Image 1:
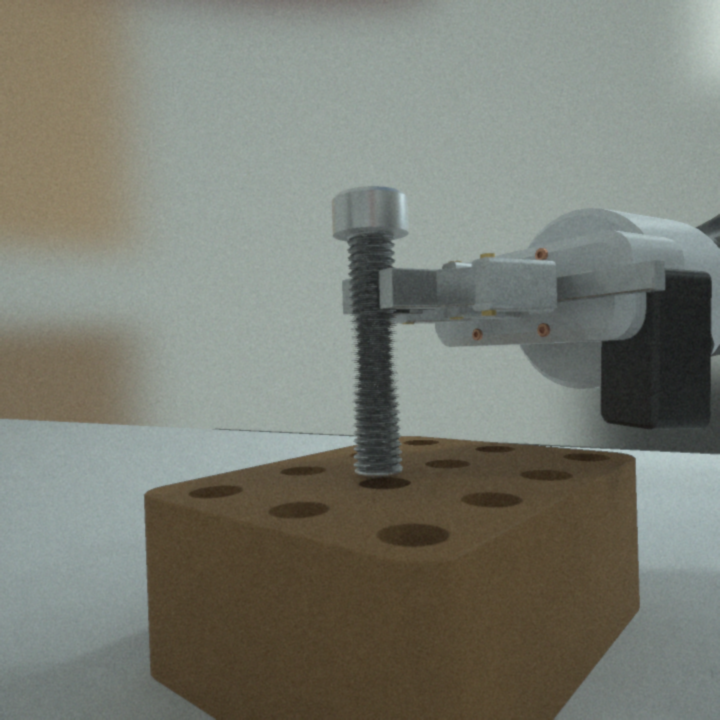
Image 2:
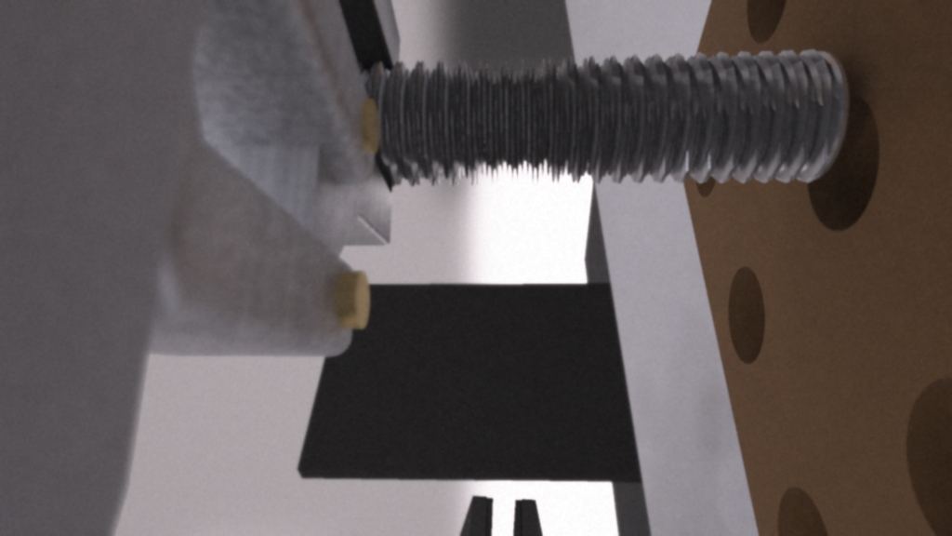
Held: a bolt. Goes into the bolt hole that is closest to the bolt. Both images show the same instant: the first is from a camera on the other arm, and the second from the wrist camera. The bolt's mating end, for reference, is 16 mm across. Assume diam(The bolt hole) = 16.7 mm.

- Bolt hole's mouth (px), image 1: (384, 483)
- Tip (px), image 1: (378, 472)
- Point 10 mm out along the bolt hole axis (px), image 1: (383, 451)
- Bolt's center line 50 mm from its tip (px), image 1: (373, 319)
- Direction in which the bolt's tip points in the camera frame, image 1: [0.03, 1.00, 0.01]
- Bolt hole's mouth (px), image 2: (839, 163)
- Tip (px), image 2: (818, 117)
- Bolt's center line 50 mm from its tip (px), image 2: (413, 124)
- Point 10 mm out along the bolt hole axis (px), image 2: (755, 164)
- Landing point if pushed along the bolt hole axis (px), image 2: (837, 116)
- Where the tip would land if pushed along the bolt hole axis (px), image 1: (378, 479)
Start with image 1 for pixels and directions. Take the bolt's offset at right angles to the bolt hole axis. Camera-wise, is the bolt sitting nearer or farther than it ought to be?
farther
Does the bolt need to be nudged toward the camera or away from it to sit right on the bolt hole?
Toward it
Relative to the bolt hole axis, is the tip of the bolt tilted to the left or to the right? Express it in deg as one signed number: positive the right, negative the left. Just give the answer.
0
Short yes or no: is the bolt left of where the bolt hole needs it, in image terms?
Yes
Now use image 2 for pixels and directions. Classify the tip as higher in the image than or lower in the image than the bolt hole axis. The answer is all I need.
Higher
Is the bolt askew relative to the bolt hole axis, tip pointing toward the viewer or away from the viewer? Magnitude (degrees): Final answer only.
0 degrees
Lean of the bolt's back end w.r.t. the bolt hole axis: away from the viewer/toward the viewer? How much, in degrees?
0 degrees
